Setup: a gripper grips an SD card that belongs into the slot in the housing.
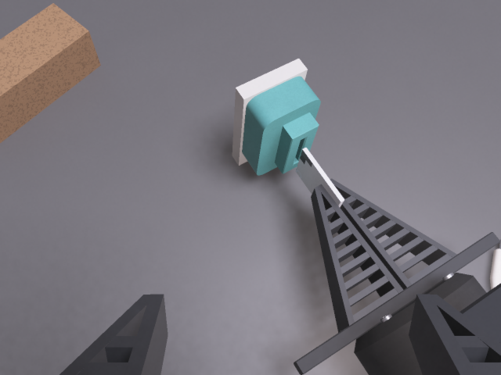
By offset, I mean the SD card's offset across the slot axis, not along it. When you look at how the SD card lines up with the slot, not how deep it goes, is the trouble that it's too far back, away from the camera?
Yes
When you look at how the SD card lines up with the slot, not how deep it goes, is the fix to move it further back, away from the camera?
No
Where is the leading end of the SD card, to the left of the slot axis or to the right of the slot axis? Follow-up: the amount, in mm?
2.2 mm left
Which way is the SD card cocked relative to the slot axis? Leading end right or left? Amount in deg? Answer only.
0°
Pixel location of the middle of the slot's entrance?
x=299, y=151
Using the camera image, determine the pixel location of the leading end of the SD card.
x=300, y=159
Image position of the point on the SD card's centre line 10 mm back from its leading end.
x=311, y=175
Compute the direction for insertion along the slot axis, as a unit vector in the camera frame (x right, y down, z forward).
[-0.52, -0.79, 0.32]
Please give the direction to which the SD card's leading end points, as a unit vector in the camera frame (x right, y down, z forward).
[-0.52, -0.79, 0.32]
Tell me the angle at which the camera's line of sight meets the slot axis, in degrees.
71
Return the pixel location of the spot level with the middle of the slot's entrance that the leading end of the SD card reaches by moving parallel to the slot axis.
x=298, y=156
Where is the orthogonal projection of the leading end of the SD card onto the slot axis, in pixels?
x=302, y=154
